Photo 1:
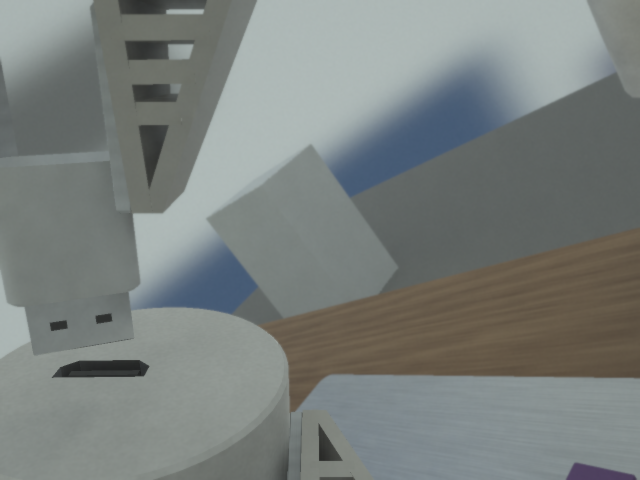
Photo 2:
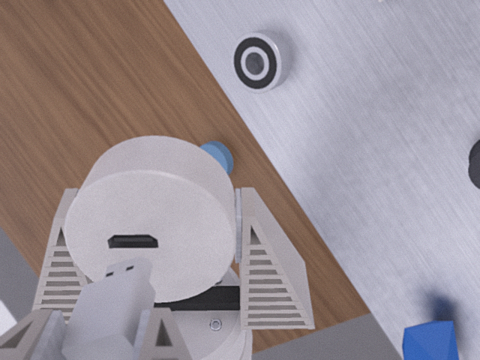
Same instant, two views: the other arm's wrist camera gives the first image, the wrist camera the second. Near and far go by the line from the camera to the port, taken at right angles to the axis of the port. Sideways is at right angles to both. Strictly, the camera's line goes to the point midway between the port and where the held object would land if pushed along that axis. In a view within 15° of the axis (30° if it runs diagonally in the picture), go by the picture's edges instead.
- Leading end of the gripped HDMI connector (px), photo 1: (85,341)
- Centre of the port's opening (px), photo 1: (103,368)
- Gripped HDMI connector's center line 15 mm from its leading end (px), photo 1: (71,248)
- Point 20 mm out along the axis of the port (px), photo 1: (86,253)
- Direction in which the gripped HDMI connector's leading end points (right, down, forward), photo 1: [0.01, 0.95, 0.31]
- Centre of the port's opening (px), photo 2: (132,241)
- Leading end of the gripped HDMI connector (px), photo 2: (127,266)
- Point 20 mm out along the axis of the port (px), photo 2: (116,293)
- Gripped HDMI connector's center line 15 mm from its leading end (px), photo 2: (114,307)
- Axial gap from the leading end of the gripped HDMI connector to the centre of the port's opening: 6.8 mm
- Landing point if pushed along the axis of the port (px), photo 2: (132,250)
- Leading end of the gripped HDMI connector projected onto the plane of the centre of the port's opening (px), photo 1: (92,379)
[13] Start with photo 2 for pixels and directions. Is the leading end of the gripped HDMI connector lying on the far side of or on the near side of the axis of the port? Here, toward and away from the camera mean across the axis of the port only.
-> Far side
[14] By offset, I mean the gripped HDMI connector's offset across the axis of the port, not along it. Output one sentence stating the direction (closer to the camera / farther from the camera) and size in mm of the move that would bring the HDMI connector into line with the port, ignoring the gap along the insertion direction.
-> Move it 3.3 mm closer to the camera.
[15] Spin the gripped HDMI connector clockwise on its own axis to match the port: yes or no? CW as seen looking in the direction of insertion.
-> Yes
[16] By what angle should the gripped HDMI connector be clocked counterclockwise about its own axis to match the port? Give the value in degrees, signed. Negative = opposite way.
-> -21
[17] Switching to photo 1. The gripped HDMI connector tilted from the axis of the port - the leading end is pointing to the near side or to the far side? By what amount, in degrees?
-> 0 degrees
